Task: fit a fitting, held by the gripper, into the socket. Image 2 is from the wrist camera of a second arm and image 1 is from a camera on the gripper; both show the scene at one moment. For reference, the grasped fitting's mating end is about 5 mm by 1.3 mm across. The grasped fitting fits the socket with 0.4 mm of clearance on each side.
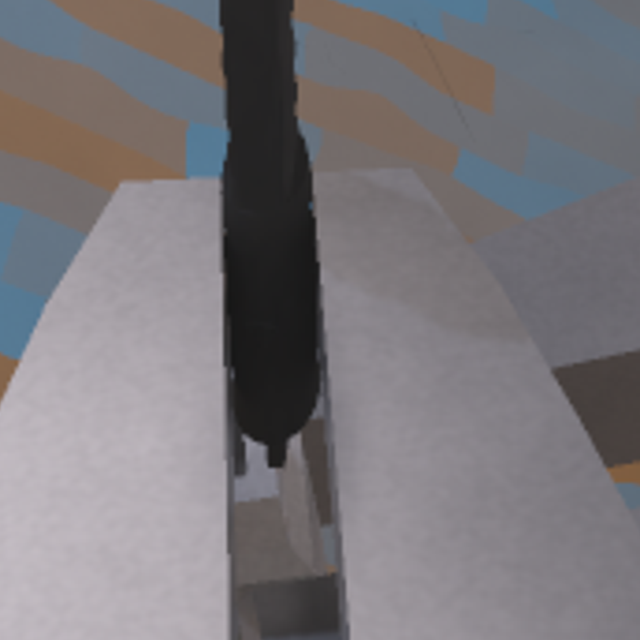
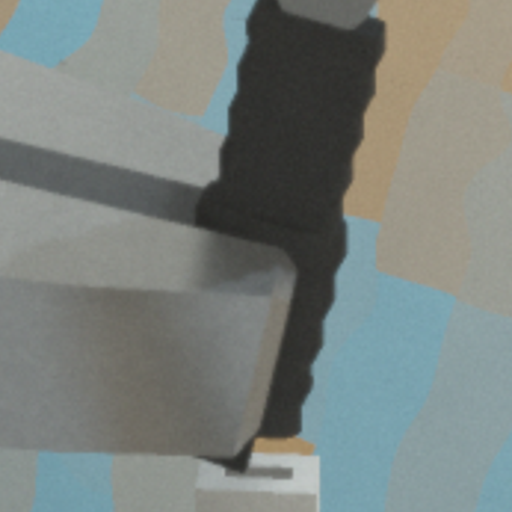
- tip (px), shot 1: (279, 444)
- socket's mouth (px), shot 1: (231, 443)
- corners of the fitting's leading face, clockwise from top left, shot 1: (274, 419), (291, 420), (284, 470), (267, 469)
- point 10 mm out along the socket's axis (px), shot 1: (210, 359)
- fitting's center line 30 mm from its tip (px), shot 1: (261, 89)
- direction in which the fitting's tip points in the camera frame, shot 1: [0.05, 0.90, 0.43]
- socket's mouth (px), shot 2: (258, 472)
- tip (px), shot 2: (217, 460)
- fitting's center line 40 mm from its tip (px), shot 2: (322, 9)
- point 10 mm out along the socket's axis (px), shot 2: (257, 364)
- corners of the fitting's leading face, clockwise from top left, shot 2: (190, 446), (249, 465), (244, 474), (185, 454)
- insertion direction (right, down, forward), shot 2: [0.01, 0.92, 0.38]
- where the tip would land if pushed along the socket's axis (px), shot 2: (217, 494)
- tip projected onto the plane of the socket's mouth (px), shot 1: (285, 470)

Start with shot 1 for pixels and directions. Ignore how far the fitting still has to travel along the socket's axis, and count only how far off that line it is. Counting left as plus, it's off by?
-3.4 mm

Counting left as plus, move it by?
3.4 mm

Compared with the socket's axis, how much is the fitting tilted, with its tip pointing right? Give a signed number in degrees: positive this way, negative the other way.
-8

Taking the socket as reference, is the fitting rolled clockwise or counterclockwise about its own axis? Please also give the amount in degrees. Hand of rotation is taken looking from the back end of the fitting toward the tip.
clockwise, 10°

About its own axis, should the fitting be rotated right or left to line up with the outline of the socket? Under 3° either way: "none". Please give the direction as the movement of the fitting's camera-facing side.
right

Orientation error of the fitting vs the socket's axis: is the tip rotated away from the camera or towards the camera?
towards

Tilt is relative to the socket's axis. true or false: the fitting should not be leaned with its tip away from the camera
false

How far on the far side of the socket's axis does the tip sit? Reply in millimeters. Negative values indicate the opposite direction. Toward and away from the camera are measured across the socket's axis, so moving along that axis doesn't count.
-3.4

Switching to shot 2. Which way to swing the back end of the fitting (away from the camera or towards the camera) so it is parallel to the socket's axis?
away
